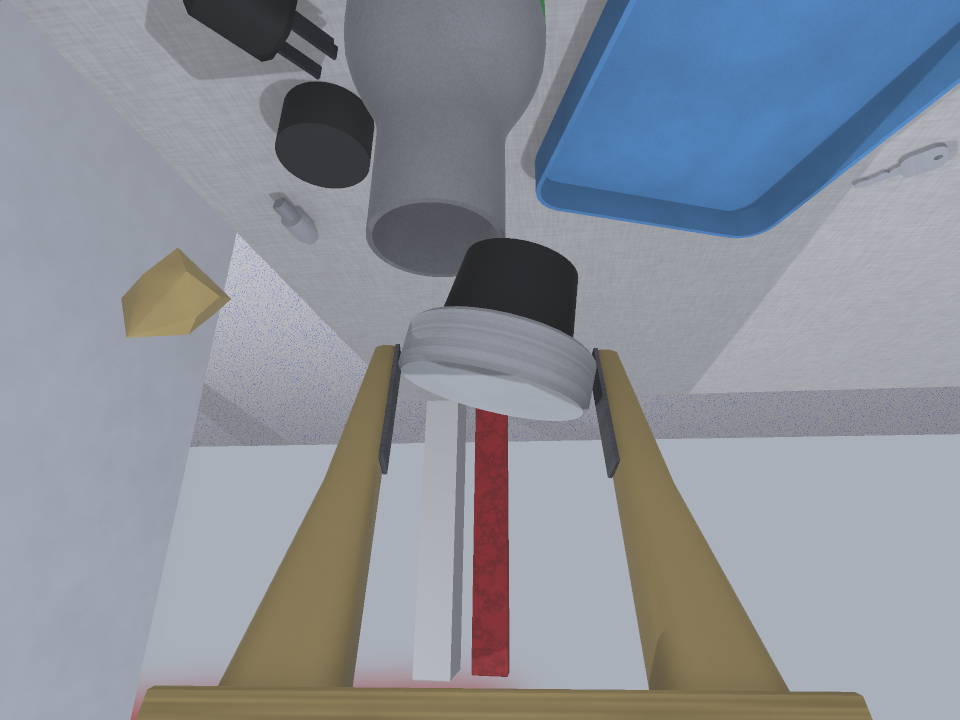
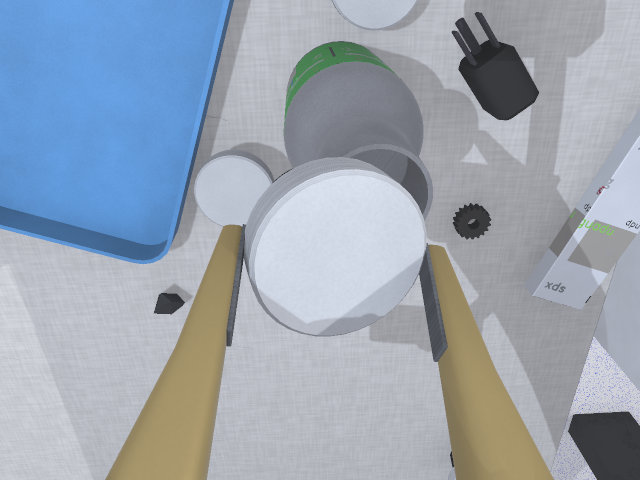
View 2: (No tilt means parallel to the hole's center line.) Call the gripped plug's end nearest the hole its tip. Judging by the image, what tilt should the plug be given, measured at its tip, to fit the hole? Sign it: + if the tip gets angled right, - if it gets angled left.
13.7°
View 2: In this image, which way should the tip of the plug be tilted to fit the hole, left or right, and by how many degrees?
Right, 13.7 degrees
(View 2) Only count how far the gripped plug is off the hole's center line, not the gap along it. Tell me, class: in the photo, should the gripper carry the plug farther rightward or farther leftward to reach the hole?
It should carry it farther rightward.
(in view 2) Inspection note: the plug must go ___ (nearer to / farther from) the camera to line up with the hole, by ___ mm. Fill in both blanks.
Farther from, 4.7 mm
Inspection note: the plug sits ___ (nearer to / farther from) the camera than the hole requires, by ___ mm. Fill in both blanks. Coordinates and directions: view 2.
Nearer to, 4.7 mm
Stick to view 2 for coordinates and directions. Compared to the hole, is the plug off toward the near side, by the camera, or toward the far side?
Toward the near side, 4.7 mm.
